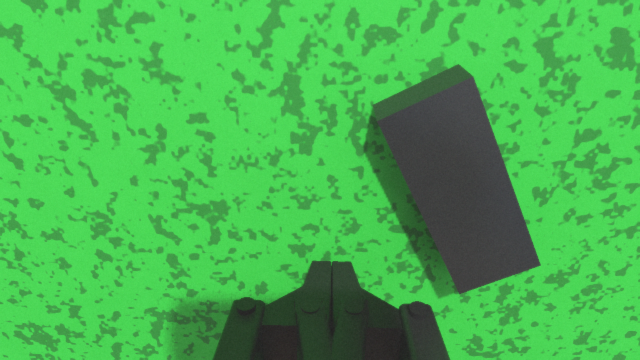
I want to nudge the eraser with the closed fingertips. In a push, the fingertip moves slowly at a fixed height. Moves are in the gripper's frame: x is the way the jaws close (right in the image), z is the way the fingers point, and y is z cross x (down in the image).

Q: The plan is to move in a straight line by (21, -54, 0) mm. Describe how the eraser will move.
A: It slides, and turns clockwise by about 35° (seen from above).

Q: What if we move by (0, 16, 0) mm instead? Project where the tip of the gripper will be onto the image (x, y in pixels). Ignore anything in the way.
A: (329, 322)

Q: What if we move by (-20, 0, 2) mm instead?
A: (263, 274)
